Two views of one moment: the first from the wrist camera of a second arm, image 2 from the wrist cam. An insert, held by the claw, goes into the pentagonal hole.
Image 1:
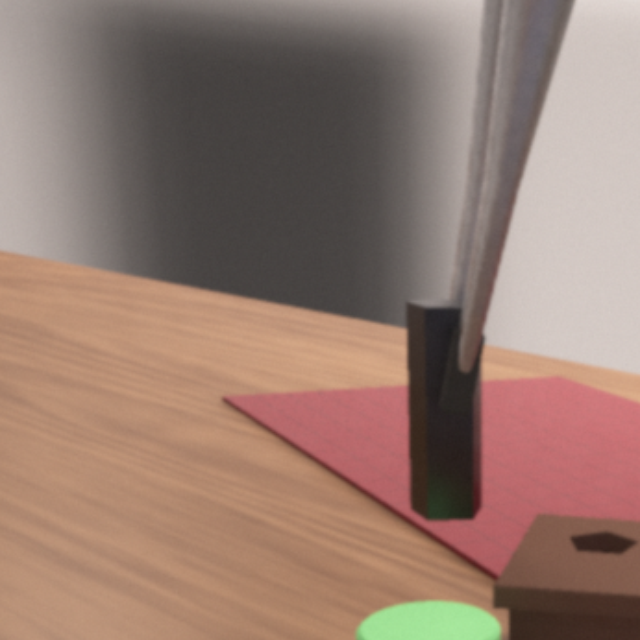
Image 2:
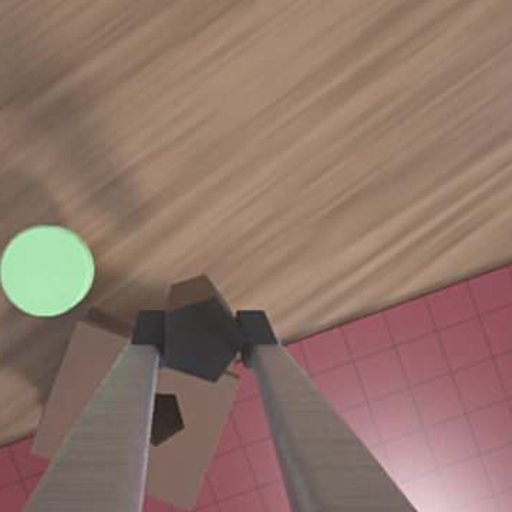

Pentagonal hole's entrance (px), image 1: (602, 542)
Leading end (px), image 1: (447, 511)
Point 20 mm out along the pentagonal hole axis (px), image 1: (605, 474)
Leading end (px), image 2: (195, 302)
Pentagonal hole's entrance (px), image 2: (156, 417)
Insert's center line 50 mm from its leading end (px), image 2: (200, 333)
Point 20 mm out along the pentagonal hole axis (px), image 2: (153, 441)
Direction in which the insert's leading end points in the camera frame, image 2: [0.00, -0.03, 1.00]
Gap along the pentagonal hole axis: 6 mm
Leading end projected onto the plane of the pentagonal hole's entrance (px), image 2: (195, 300)
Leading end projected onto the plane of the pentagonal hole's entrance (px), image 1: (447, 533)

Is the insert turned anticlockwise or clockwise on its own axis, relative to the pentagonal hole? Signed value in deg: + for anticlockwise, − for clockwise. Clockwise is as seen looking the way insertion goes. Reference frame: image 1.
+20

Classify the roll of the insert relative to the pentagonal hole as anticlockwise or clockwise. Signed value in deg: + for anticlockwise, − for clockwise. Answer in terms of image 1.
+20

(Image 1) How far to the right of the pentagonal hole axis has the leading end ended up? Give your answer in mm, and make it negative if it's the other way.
-43

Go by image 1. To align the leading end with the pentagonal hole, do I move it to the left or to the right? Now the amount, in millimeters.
Right, 43 mm

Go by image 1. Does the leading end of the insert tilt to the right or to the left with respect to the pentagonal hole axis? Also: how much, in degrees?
0°
